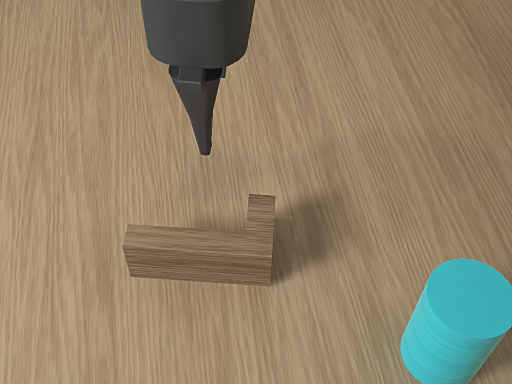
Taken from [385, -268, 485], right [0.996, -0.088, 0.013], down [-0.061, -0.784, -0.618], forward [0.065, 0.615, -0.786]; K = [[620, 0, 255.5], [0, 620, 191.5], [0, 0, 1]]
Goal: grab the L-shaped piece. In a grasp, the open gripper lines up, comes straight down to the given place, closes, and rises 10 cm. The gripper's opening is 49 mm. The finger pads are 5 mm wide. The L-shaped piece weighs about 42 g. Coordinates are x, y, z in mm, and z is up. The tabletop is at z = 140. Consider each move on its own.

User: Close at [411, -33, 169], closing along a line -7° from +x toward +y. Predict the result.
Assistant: It's held firmly, and lifts cleanly.

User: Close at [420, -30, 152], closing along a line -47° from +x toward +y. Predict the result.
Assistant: It slips out as the fingers close.

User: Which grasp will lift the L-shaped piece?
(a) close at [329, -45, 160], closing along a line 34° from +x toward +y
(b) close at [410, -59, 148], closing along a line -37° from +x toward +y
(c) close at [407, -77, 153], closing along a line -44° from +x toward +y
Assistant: (b)

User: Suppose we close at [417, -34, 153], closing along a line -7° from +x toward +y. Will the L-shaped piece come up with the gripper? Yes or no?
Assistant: Yes

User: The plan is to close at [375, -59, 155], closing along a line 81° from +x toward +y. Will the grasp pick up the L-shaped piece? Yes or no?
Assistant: Yes

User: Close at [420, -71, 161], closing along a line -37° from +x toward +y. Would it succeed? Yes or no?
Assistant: No

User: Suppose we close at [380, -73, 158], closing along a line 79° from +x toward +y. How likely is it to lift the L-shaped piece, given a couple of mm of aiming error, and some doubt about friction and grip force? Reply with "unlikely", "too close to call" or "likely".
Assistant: likely

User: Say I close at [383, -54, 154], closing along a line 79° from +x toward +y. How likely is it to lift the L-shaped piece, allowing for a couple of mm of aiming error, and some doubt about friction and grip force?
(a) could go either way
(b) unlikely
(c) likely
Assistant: c
